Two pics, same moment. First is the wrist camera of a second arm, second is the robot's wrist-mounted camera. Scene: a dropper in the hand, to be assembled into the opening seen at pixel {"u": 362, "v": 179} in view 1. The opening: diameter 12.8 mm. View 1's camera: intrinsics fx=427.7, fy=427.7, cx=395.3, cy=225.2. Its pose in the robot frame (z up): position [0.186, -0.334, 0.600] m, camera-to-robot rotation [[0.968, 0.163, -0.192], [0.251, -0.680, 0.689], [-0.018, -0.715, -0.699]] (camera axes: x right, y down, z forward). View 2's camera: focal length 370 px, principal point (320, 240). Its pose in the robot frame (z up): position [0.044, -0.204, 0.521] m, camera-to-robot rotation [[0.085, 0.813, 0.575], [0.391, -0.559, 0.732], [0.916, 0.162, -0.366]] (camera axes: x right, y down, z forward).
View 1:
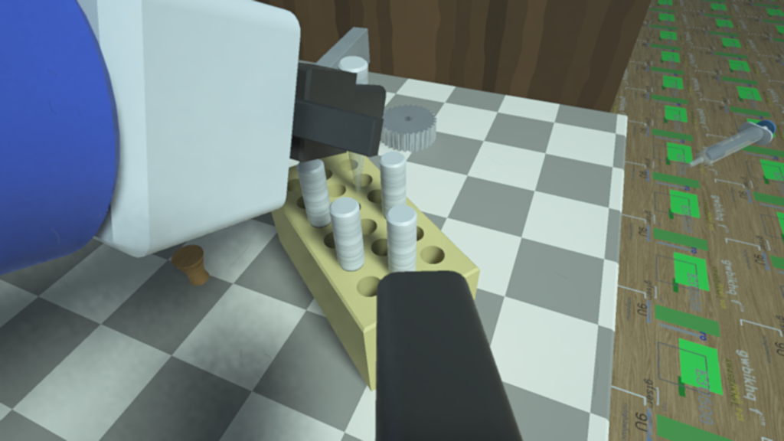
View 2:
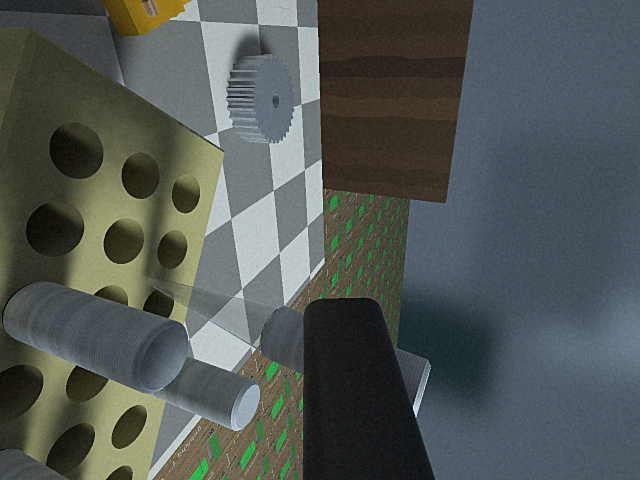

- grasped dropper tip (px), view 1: (358, 191)
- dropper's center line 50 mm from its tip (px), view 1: (355, 120)
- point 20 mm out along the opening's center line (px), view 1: (359, 152)
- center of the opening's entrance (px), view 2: (173, 249)
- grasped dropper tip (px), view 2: (149, 280)
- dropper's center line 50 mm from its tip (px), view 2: (297, 340)
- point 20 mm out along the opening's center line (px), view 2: (224, 261)
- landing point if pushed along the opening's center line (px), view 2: (145, 279)
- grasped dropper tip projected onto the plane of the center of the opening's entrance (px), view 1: (358, 193)
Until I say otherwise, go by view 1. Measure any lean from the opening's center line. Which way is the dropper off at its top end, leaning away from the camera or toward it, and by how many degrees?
Toward the camera, 5°
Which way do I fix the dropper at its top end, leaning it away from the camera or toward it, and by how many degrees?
Away from the camera, 5°
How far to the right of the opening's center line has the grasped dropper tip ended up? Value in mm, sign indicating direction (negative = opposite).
-3.2
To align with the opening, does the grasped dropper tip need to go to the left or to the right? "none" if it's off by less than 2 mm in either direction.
right
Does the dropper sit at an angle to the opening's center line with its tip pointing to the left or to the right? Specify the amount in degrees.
left, 3 degrees
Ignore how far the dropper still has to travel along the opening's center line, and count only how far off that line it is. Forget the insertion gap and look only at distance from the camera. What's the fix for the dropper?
Move it away from the camera.
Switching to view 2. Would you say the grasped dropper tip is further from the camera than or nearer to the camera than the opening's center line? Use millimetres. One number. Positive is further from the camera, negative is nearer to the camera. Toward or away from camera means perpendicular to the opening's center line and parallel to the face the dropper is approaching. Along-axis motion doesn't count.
-7.3
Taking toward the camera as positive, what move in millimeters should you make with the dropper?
-7.3 mm
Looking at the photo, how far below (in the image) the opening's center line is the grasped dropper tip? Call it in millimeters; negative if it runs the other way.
+10.6
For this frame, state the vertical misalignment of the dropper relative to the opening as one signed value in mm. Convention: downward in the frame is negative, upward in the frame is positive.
-10.6 mm
